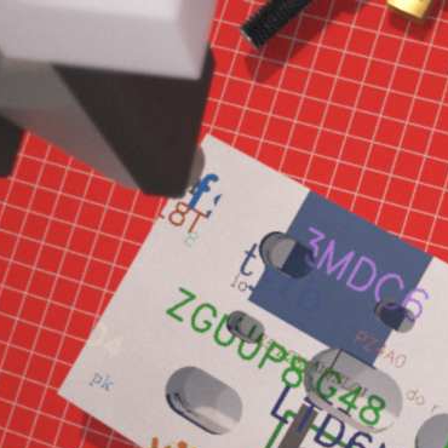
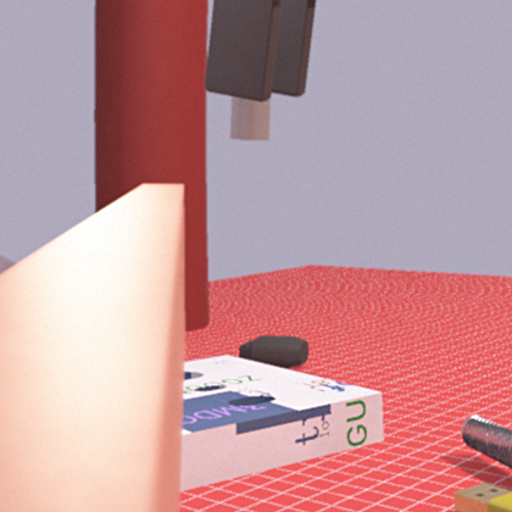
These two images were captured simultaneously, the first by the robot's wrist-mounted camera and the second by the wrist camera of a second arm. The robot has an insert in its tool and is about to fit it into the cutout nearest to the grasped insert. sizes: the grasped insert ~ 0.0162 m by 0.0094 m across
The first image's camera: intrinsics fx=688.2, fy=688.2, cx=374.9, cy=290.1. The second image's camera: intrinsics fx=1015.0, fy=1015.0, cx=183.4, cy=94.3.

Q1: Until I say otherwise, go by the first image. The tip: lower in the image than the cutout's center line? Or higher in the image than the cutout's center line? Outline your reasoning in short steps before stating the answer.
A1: Tip at (157, 162), cutout at (286, 254)
Gap along the axis ≈ 82.7 mm
Pushed straight in, it lands at (285, 246)
Its miss has a component of 8.6 px up in the image
Scale that way ≈ 3.58 px/mm
Offset = 8.6 / 3.58 = 2.4 mm
Answer: Higher

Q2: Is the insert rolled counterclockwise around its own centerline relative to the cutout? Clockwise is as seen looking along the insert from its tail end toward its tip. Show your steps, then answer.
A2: Across its tip, its midline runs from (152, 190) to (161, 133)
Matched to the cutout, that would run from (141, 187) to (172, 136)
So it's rolled about 23° counterclockwise
Answer: Yes

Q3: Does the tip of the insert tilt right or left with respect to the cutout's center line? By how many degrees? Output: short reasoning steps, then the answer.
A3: Tip at (157, 162)
30 mm back along its center line: (35, 75)
If it were straight, that would be at (44, 88)
The difference has a component of 10.7 px left
At about 8.15 px/mm, that's 10.7 / 8.15 = 1.3 mm
Its tail end leans asin(1.3 / 30) = 2° that way, so its tip points right
Answer: 2 degrees right

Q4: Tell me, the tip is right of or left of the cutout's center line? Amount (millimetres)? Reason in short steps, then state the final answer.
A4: Tip at (157, 162), cutout at (286, 254)
Gap along the axis ≈ 82.7 mm
Pushed straight in, it lands at (285, 246)
Its miss has a component of 1.1 px left
Scale that way ≈ 3.54 px/mm
Offset = 1.1 / 3.54 = 0.3 mm
Answer: 0.3 mm left

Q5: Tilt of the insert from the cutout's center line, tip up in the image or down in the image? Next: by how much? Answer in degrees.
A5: 3 degrees down

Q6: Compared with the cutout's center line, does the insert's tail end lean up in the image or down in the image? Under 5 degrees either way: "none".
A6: none
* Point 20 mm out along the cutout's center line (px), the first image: (266, 242)
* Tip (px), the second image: (249, 139)
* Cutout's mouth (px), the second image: (252, 400)
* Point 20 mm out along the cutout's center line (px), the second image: (249, 336)
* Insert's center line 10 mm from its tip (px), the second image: (250, 108)
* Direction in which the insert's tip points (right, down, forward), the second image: [-0.04, 1.00, -0.08]
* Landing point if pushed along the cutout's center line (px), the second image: (259, 400)
